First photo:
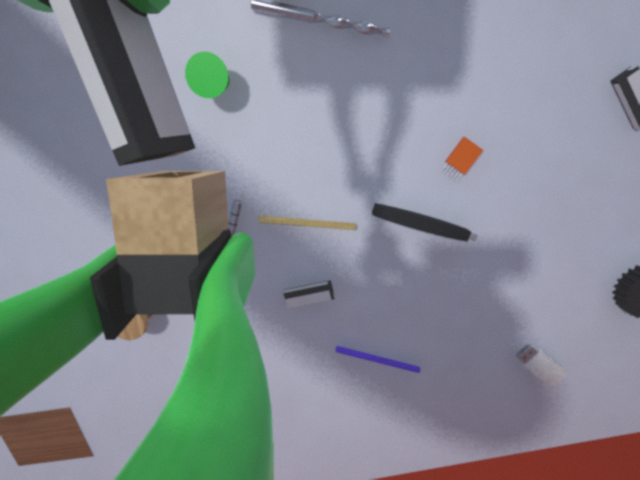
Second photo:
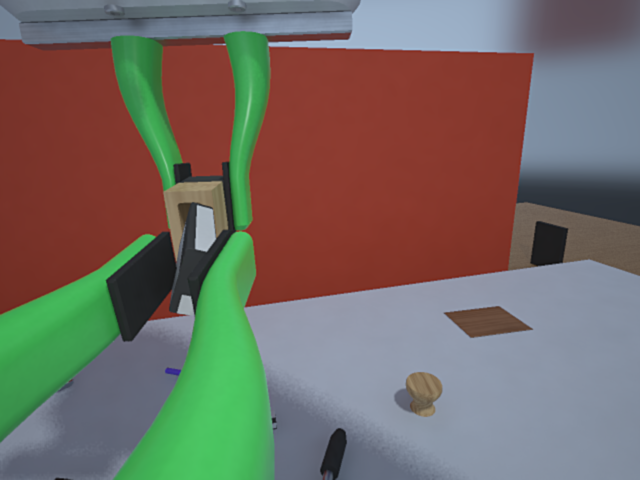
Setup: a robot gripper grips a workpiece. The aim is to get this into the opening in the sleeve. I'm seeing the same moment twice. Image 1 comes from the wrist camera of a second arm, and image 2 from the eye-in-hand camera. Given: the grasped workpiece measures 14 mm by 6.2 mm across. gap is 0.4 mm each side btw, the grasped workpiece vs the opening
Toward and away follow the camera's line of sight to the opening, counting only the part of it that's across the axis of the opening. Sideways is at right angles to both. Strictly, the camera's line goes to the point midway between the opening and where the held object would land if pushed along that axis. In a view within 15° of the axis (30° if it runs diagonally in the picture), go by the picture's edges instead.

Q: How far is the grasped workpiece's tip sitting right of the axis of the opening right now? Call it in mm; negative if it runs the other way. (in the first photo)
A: -2
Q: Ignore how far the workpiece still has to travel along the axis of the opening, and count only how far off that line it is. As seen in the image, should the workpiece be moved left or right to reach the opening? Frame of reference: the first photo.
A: Right
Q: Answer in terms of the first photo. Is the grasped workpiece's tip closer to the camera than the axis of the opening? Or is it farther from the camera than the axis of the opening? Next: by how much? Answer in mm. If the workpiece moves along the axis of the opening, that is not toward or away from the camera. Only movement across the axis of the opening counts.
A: 0 mm
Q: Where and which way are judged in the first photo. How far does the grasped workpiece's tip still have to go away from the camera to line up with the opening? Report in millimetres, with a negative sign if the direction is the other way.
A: 0
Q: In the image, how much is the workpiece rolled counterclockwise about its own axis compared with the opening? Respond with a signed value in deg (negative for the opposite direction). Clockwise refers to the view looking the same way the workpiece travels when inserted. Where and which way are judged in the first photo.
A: -23
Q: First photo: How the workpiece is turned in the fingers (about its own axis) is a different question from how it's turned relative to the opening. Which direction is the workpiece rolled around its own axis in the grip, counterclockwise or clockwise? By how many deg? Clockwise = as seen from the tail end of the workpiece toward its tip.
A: 23° clockwise
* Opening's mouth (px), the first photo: [174, 174]
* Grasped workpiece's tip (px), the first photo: [159, 156]
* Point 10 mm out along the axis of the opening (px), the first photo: [169, 119]
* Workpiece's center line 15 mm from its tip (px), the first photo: [127, 73]
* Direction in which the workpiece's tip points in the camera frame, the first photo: [0.28, 0.93, 0.24]
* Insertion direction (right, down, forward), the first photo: [0.00, 0.97, 0.25]
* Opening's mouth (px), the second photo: [193, 226]
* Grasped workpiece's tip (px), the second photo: [196, 227]
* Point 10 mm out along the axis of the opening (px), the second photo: [181, 238]
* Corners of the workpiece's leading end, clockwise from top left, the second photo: [191, 201], [213, 207], [200, 251], [178, 246]
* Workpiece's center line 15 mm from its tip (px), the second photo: [195, 244]
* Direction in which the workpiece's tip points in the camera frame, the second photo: [-0.29, -0.33, 0.90]
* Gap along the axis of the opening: 3 mm
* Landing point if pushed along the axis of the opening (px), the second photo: [199, 223]
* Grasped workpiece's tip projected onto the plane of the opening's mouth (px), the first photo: [161, 174]
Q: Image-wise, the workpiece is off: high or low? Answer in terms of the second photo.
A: High
